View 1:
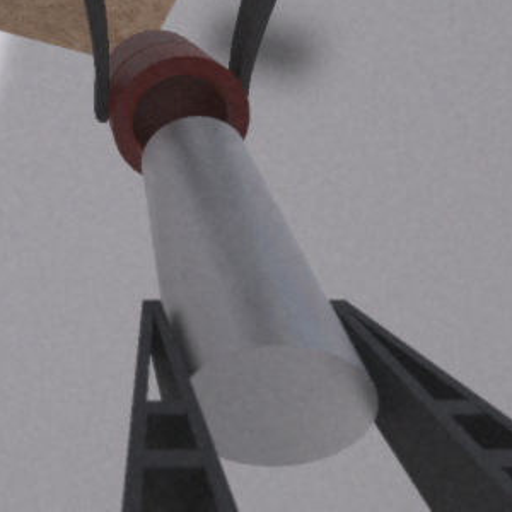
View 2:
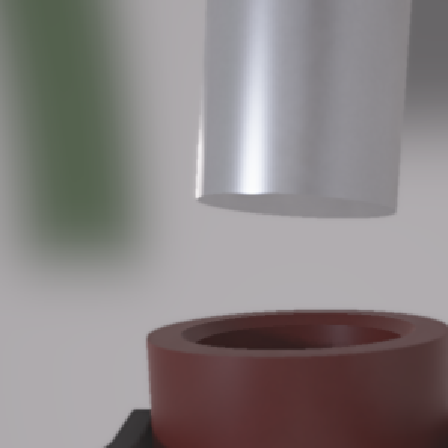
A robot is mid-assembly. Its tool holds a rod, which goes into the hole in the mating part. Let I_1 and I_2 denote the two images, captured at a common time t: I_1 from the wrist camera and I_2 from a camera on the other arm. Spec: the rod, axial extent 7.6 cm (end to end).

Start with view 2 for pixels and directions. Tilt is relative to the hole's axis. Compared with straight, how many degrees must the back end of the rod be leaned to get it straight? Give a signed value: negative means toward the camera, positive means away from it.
-7°
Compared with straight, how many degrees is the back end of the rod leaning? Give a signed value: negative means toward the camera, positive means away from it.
+7°
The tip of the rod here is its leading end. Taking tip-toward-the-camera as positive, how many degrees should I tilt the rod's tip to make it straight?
-7 degrees
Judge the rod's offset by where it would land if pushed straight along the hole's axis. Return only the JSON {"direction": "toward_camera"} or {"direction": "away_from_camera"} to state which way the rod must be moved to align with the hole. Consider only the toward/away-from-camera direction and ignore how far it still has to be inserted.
{"direction": "toward_camera"}
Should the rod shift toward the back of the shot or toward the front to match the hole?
Toward the front
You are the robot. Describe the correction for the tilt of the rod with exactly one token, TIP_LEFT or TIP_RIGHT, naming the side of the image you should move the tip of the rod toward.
TIP_RIGHT
